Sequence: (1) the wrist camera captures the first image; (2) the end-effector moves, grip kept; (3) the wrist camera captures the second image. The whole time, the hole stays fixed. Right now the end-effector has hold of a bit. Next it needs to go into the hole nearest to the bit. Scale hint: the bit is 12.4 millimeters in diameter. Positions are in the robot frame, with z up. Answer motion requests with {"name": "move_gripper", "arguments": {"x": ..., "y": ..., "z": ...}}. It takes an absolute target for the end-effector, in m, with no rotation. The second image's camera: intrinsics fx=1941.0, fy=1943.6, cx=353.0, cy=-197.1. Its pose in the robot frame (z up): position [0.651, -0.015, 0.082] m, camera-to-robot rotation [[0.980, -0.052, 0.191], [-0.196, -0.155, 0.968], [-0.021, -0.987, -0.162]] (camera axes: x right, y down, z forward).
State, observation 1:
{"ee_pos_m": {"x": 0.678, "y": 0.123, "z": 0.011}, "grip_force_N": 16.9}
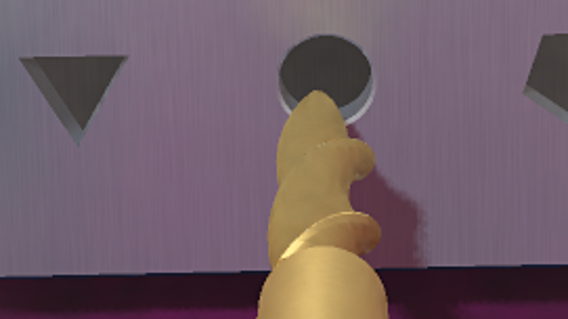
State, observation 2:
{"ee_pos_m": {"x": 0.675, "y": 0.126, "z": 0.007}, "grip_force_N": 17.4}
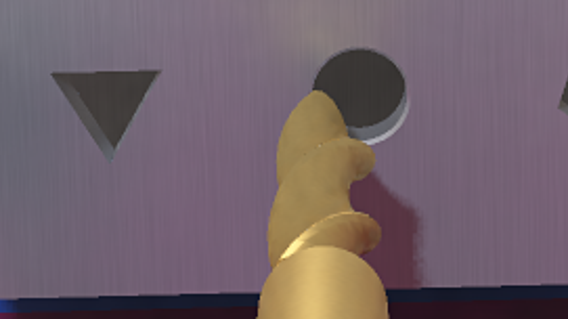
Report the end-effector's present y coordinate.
0.126 m

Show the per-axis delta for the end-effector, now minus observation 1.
{"x": -0.003, "y": 0.003, "z": -0.004}
